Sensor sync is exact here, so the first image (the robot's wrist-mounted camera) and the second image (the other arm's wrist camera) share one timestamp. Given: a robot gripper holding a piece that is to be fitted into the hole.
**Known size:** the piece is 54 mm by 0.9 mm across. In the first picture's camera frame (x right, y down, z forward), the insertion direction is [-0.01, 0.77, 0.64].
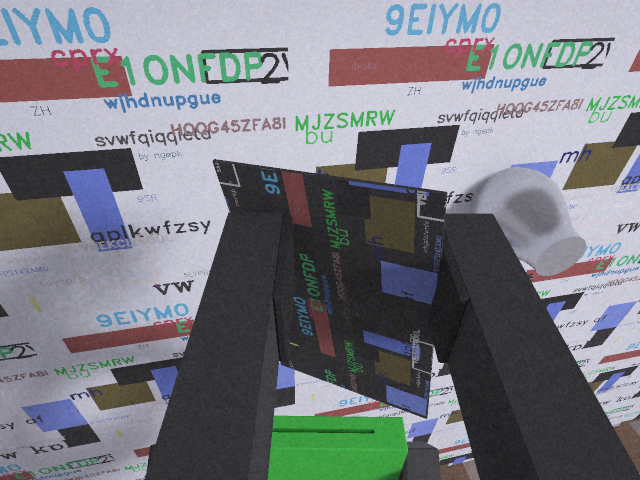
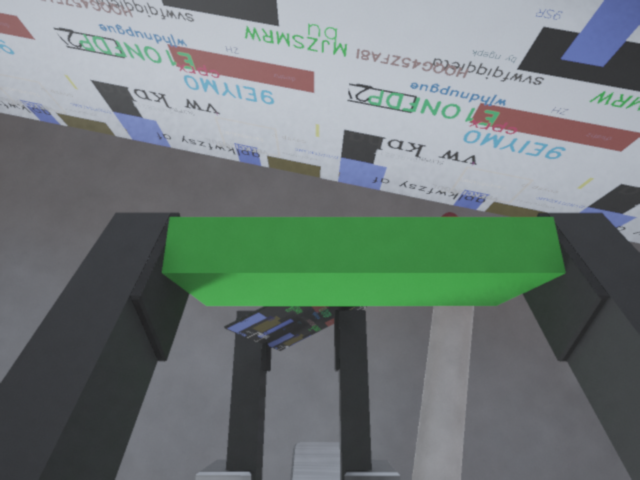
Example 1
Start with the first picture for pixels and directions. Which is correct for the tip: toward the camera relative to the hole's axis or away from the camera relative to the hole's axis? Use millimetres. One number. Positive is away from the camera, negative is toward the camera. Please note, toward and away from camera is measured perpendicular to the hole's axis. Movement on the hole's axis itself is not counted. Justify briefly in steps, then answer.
The first picture: tip at [348, 389], hole at [302, 430]
The second picture: tip at [291, 293], hole at [340, 283]
Let g be the gap along the axis, d the offset away from the first picture's camera, and s the offset to the right in the first picture
s ≈ 16.2 mm
In the first picture it looks 12.1 mm out along the axis: 0.42 g + 0.9 d - 0.1 s = 12.1
In the second picture it looks 6.7 mm out along the axis: 0.25 g - 0.94 d + 0.23 s = 6.7
Solving: g = 25.1 mm, d = 3.5 mm
Answer: 3.5
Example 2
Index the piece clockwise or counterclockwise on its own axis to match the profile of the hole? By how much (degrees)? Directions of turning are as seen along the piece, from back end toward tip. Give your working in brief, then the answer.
Across its tip, its midline runs from [285, 365] to [422, 416]
Matched to the hole, that would run from [275, 393] to [424, 384]
So it's rolled about 26° clockwise
Answer: Counterclockwise, 26 deg
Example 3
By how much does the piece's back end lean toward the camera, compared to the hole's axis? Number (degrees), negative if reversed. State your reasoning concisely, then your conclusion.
If it were straight, the piece would be seen about 30° from end-on
It's seen about 30° from end-on
Its back end leans 30 - 30 = 0°
Answer: 0
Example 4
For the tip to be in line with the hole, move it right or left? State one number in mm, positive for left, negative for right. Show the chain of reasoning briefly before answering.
Tip at [348, 389], hole at [302, 430]
Gap along the axis ≈ 25.1 mm
Pushed straight in, it lands at [344, 423]
Its miss has a component of 42.3 px right
Scale that way ≈ 2.62 px/mm
Offset = 42.3 / 2.62 = 16.1 mm
Answer: 16.1
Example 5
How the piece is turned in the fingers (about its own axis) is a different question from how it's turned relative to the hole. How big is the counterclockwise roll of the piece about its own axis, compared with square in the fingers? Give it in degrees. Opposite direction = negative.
-25
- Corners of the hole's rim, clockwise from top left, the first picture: [232, 427], [372, 429], [372, 433], [231, 431]
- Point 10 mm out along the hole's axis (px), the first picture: [301, 417]
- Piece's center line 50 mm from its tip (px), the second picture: [313, 317]
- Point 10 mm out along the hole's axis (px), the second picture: [338, 291]
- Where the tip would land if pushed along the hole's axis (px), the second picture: [285, 274]
